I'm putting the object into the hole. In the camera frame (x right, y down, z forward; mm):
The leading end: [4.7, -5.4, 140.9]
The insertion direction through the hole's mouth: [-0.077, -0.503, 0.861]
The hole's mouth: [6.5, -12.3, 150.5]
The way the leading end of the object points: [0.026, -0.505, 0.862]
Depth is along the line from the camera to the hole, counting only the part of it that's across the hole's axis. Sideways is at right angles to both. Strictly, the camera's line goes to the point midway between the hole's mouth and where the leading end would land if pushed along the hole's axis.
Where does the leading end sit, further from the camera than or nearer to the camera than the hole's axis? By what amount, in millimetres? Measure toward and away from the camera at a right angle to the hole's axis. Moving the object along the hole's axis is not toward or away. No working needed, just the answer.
0 mm
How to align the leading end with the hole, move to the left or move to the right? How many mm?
3 mm right
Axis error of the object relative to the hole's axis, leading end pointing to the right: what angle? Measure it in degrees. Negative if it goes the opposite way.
+6
